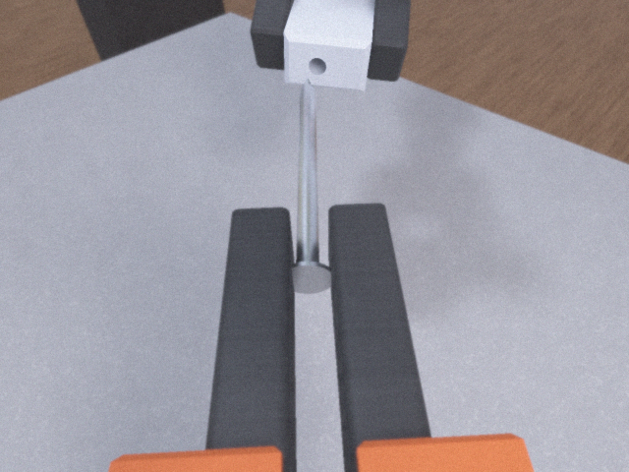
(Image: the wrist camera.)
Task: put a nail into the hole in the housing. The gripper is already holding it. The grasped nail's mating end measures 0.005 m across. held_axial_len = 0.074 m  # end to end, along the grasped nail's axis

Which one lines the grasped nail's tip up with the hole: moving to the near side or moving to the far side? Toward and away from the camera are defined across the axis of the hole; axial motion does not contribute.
Near side
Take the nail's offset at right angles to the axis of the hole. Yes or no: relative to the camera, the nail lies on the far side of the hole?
Yes
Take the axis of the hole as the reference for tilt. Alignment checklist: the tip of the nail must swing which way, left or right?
right
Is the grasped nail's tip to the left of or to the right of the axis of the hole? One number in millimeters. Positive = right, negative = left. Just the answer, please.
-2.2
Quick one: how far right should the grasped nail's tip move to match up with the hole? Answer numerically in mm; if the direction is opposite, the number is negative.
2.2
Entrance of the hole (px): [317, 66]
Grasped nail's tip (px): [307, 79]
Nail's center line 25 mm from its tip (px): [307, 129]
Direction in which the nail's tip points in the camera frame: [-0.02, -0.79, 0.62]
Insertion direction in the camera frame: [0.11, -0.78, 0.61]
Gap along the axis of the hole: 7.3 mm
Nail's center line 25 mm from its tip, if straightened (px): [296, 129]
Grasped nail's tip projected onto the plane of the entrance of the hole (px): [310, 67]
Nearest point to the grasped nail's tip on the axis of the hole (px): [314, 79]
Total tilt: 7.4°
